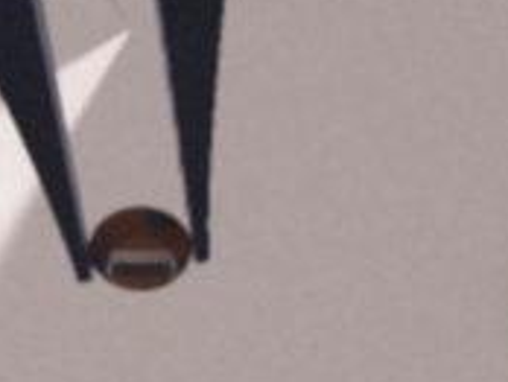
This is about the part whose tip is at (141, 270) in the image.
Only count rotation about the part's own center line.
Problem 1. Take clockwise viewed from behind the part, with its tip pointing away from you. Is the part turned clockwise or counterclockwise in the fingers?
counterclockwise
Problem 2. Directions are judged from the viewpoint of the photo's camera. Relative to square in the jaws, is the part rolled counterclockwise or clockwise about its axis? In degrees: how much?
10° clockwise
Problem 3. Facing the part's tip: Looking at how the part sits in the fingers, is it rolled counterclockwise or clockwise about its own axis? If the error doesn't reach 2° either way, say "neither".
clockwise
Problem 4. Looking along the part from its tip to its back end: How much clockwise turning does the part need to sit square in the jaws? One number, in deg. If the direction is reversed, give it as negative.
-10
